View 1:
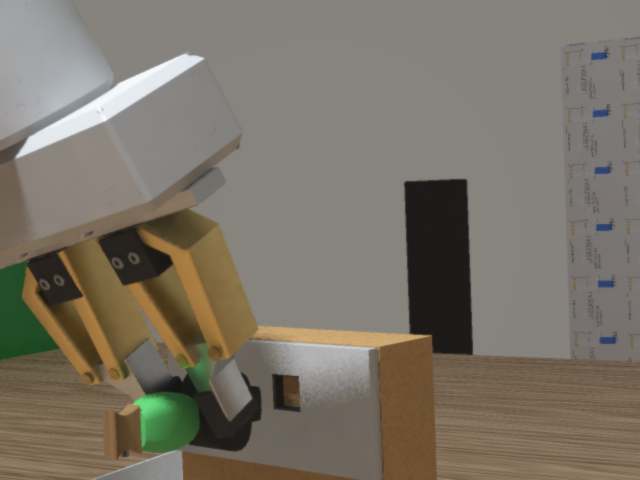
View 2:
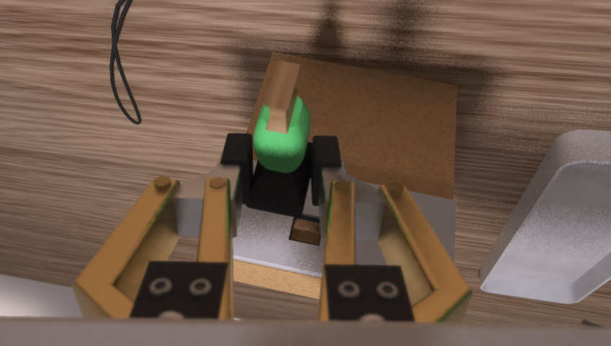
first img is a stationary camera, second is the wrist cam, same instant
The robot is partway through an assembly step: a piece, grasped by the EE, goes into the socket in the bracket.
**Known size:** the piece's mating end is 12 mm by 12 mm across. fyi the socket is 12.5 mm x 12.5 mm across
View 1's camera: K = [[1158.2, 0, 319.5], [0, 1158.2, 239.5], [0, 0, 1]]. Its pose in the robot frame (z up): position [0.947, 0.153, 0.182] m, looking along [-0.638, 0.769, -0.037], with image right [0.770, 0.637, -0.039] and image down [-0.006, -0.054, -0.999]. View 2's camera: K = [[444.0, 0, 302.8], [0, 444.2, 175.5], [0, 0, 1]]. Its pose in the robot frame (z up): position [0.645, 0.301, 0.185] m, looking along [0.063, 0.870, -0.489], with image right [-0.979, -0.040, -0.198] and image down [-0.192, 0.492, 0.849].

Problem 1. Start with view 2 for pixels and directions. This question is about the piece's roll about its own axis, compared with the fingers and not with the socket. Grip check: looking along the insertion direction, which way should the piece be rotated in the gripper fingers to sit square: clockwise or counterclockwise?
Counterclockwise
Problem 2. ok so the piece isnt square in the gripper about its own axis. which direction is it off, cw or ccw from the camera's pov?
cw
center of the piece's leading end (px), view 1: (254, 400)
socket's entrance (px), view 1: (286, 392)
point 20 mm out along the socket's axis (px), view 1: (250, 401)
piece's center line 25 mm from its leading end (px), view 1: (204, 412)
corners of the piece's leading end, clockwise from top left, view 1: (247, 390), (261, 391), (261, 410), (248, 408)
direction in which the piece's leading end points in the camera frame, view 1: [0.64, -0.06, 0.77]
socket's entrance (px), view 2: (306, 228)
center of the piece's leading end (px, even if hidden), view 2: (282, 200)
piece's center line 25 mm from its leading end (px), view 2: (282, 167)
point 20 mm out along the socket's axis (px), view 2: (309, 209)
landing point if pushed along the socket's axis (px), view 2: (282, 229)
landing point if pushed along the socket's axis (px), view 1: (306, 388)
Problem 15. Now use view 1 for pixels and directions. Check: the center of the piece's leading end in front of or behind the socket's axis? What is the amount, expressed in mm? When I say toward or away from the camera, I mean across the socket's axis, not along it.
11 mm in front
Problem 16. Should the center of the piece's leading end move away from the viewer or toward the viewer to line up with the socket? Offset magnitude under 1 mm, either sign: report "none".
away
